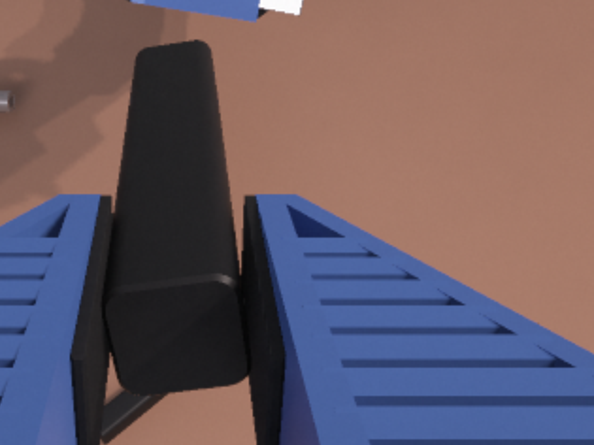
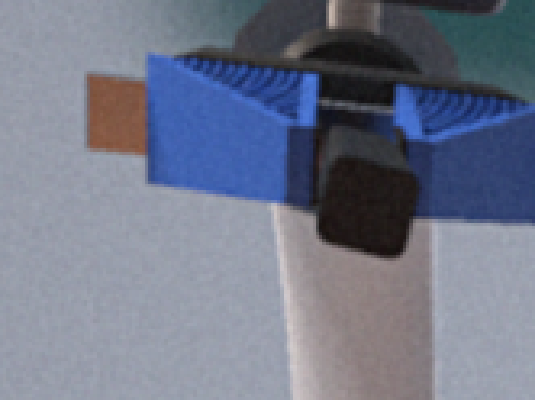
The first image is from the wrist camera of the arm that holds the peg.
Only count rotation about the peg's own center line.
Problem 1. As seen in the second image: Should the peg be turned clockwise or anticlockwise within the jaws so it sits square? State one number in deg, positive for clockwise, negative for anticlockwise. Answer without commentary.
-9
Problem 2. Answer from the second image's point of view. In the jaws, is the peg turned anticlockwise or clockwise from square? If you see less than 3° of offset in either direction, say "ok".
clockwise
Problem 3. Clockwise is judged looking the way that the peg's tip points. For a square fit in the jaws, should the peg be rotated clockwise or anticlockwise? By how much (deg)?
9° clockwise
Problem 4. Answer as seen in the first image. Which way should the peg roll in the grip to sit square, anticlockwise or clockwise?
clockwise
